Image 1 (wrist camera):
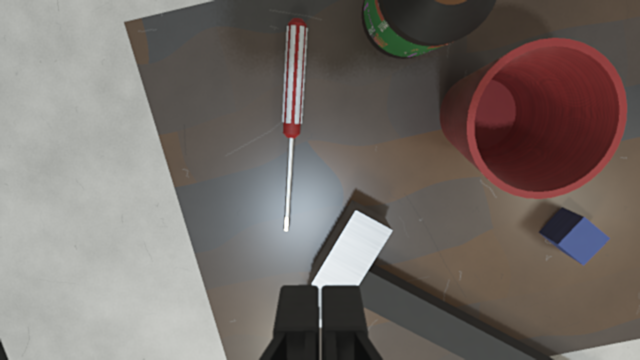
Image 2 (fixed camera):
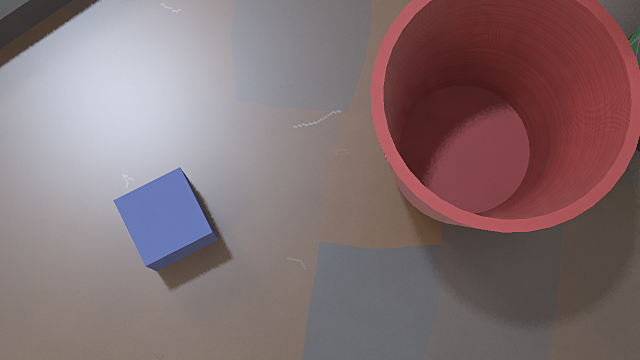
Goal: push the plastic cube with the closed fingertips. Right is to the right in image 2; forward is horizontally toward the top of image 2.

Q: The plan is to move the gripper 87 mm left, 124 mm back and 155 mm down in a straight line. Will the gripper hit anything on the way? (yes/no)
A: no
